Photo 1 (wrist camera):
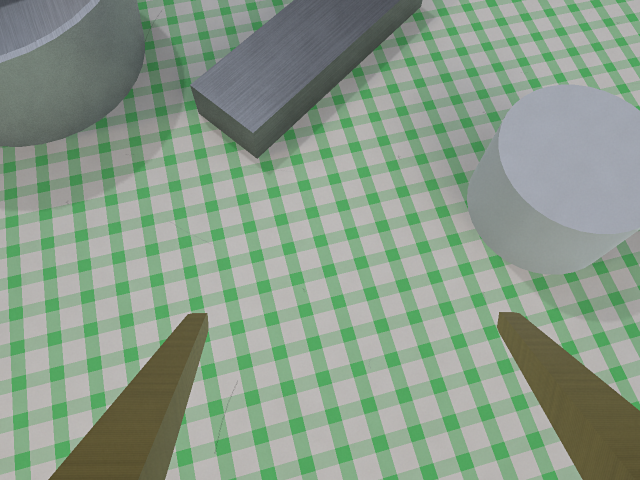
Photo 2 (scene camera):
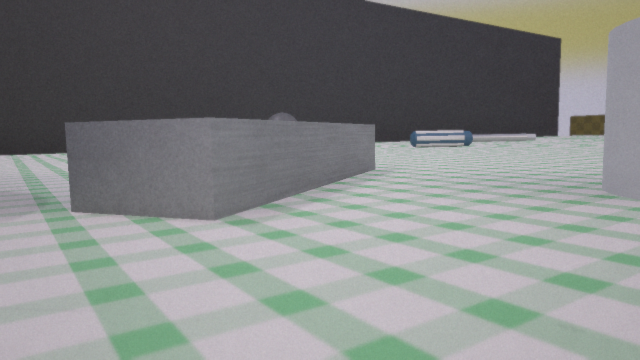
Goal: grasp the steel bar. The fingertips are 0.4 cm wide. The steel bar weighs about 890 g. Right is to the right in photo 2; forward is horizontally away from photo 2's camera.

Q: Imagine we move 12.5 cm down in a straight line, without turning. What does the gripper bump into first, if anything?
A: The table
